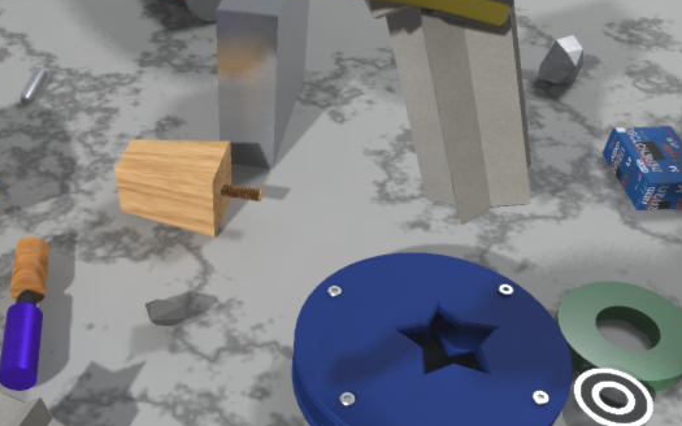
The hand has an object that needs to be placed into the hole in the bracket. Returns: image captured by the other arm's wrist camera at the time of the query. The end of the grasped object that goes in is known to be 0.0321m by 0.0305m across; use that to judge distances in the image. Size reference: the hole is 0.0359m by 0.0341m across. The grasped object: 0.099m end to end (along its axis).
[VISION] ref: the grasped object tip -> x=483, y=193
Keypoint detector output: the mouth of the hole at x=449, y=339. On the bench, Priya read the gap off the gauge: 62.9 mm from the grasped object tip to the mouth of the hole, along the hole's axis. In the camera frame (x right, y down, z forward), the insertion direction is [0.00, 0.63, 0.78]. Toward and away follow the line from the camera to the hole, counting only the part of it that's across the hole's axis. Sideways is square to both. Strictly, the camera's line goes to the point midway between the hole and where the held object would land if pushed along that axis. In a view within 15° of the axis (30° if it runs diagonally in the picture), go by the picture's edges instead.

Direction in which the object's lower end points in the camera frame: [0.35, 0.67, 0.66]
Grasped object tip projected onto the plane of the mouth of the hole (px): x=441, y=334
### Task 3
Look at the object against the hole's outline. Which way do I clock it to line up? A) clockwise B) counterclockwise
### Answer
A
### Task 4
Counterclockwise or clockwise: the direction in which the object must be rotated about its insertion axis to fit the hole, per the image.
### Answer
clockwise
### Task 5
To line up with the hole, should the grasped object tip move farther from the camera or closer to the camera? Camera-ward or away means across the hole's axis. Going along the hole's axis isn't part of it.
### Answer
Closer
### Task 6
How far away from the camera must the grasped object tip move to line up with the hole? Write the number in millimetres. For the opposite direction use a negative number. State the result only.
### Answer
-1.8
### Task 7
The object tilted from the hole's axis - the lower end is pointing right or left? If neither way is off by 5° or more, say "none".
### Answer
Right
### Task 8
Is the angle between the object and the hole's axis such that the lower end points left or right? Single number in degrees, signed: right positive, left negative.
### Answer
20.8
